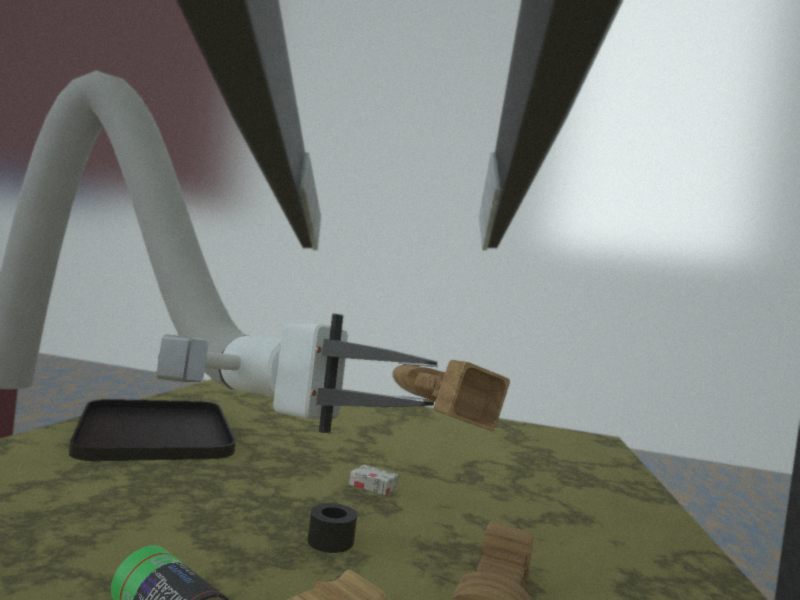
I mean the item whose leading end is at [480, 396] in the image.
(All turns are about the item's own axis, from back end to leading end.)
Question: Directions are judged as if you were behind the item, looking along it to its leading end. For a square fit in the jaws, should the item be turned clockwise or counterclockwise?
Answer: clockwise
